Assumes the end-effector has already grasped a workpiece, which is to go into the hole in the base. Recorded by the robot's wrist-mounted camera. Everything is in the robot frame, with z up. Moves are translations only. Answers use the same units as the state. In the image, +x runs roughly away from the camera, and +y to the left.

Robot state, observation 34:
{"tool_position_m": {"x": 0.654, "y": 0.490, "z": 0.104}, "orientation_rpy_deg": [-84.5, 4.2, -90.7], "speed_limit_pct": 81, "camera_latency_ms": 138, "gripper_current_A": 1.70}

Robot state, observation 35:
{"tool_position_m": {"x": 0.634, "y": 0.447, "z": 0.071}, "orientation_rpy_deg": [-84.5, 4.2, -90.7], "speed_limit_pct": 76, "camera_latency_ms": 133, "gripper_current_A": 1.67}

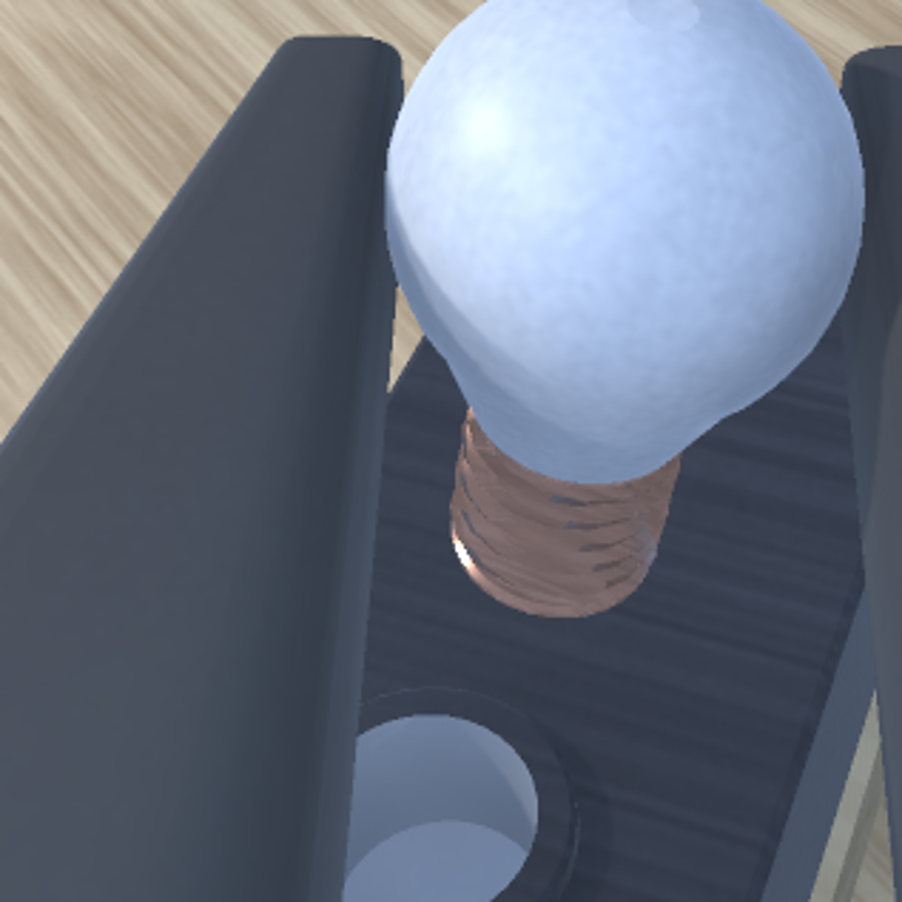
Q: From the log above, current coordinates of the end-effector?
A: {"x": 0.634, "y": 0.447, "z": 0.071}
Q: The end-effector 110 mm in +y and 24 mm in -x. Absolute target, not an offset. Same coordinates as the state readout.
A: {"x": 0.610, "y": 0.557, "z": 0.071}
